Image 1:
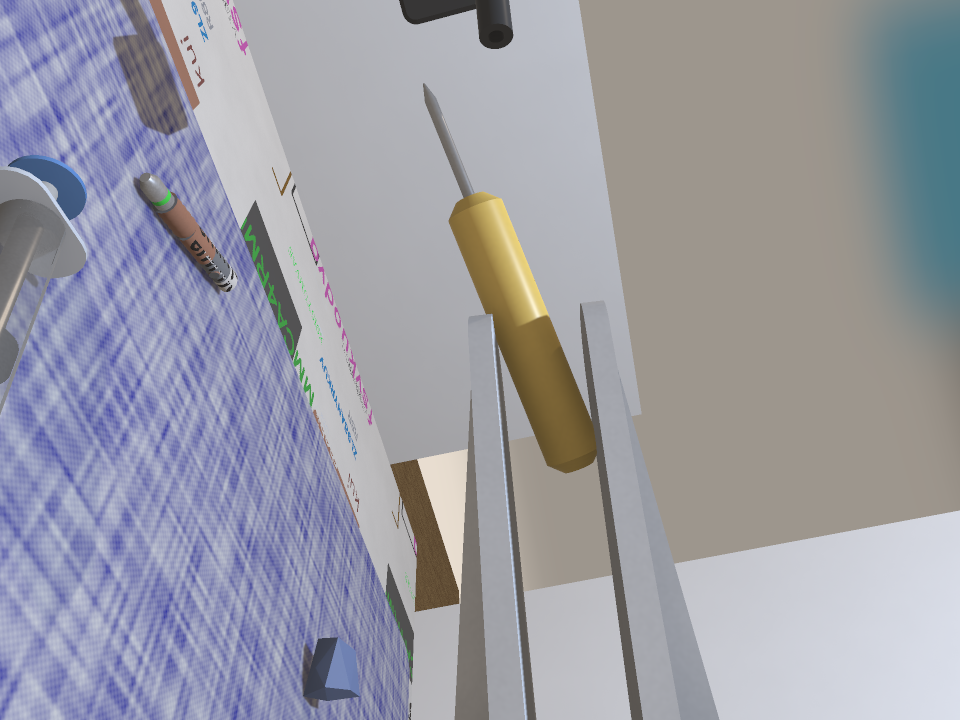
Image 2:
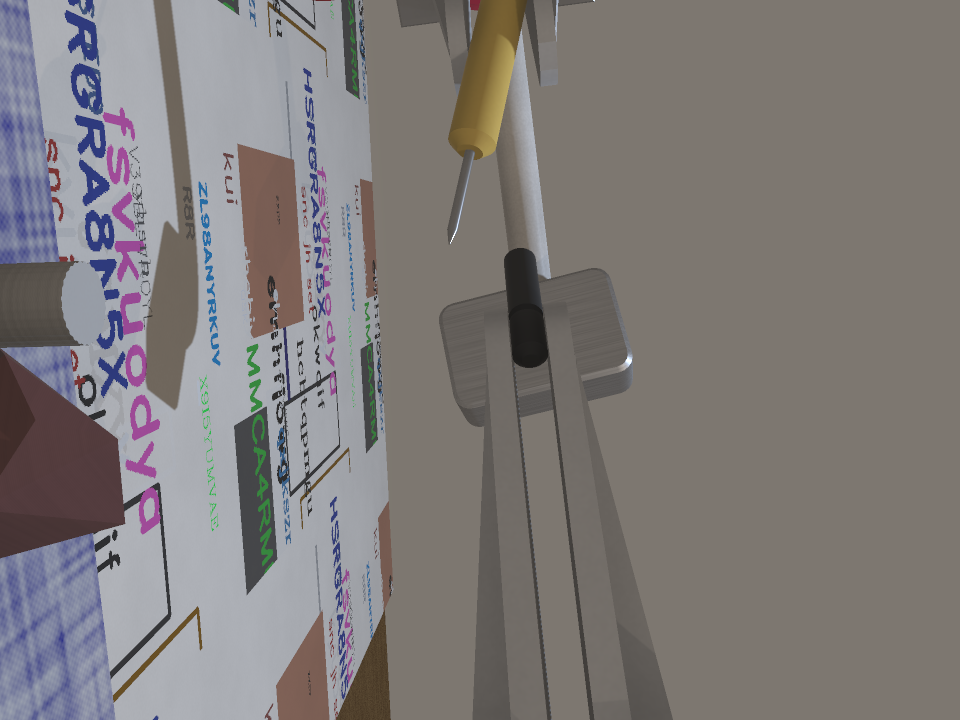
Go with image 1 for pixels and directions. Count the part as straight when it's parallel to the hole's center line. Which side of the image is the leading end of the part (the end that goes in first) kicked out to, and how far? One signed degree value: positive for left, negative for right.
17.0°
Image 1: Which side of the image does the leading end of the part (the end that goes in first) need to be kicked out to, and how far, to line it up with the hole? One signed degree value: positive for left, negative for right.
-17.0°
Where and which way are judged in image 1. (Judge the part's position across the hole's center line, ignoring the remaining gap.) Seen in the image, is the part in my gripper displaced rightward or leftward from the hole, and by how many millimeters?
Leftward, 11.6 mm
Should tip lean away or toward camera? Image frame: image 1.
away
